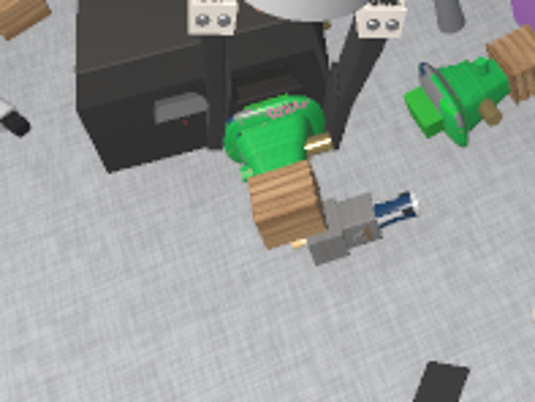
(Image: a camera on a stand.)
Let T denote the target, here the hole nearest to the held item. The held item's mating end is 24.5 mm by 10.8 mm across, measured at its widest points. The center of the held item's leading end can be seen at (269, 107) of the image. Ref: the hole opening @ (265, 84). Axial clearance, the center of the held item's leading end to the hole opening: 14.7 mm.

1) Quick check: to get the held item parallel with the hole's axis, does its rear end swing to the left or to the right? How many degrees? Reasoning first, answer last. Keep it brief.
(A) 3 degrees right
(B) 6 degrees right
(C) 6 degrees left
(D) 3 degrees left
Leading end at (269, 107)
50 mm back along its center line: (285, 192)
If it were straight, that would be at (279, 194)
The difference has a component of 6.3 px to the right
At about 2.49 px/mm, that's 6.3 / 2.49 = 2.5 mm
Its rear end leans asin(2.5 / 50) = 3° that way, so its leading end points to the left
So: D
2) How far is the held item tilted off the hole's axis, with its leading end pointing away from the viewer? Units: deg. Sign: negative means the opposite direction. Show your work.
Leading end at (269, 107)
50 mm back along its center line: (285, 192)
If it were straight, that would be at (279, 194)
The difference has a component of 0.7 px toward the viewer
At about 1.57 px/mm, that's 0.7 / 1.57 = 0.4 mm
Its rear end leans asin(0.4 / 50) = 0° that way
So: 0
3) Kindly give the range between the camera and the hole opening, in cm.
68.5 cm
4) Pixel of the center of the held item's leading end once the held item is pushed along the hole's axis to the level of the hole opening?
(266, 84)
